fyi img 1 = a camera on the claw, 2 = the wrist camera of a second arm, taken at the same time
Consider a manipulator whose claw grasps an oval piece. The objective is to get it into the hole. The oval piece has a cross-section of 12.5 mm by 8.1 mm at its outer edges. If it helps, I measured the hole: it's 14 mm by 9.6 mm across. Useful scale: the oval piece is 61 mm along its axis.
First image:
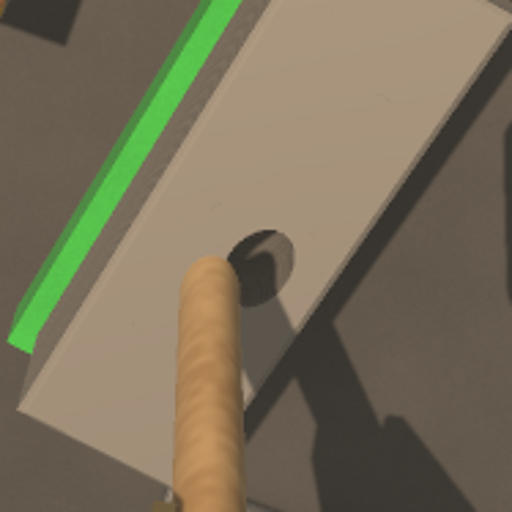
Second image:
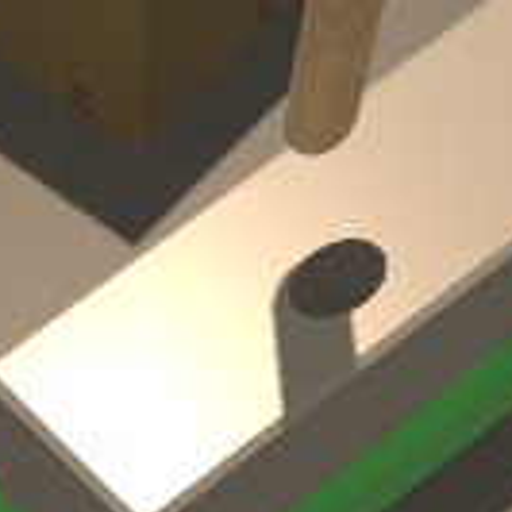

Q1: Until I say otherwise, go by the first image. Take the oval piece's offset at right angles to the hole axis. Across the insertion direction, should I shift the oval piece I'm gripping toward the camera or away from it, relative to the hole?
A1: I should shift it away from the camera.
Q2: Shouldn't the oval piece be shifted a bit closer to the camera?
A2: No
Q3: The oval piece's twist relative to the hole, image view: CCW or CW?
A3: CCW
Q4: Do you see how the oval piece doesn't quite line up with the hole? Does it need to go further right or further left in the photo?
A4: It needs to go further right.
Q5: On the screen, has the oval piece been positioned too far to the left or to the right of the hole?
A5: It has been positioned too far to the left.
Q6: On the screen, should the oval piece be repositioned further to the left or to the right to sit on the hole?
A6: It should be repositioned further to the right.
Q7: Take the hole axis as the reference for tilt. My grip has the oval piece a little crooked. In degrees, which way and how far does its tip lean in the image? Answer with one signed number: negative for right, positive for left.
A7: 2°
